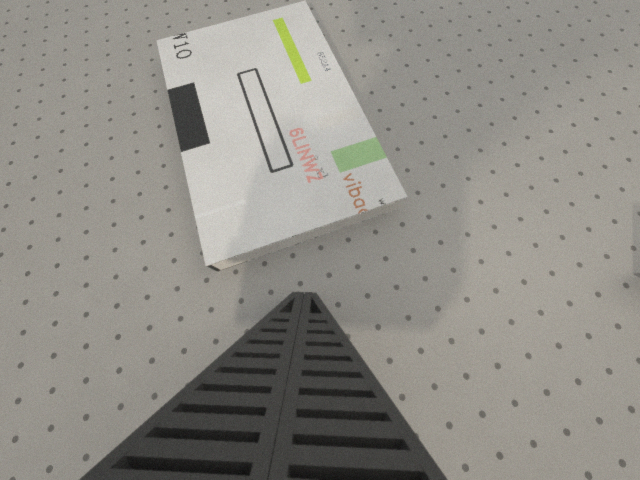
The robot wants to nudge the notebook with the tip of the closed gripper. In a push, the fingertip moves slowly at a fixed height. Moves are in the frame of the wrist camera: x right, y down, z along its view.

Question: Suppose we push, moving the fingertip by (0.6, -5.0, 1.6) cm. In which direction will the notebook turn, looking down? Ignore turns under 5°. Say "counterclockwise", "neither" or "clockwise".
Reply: counterclockwise

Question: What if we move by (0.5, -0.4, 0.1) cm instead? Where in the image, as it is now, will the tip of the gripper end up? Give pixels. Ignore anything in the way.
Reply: (316, 292)

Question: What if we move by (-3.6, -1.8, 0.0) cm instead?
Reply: (219, 262)
